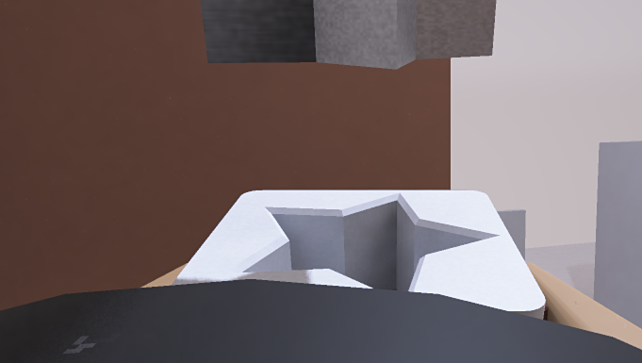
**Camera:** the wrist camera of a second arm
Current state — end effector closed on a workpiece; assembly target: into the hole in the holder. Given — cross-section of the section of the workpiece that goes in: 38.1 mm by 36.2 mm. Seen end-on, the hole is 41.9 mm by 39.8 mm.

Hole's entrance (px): (359, 235)
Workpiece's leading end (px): (349, 55)
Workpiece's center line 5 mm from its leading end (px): (348, 17)
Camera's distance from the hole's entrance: 8.9 cm
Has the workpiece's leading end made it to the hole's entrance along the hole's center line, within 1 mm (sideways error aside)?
No
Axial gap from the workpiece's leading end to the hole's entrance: 30 mm
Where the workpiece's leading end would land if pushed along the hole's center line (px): (354, 247)
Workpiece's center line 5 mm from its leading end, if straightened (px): (348, 17)
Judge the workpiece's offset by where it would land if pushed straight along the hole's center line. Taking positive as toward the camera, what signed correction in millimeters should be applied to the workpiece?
-5 mm
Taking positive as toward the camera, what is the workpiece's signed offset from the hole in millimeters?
+5 mm
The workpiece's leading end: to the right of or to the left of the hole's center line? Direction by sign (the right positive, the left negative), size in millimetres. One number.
-1
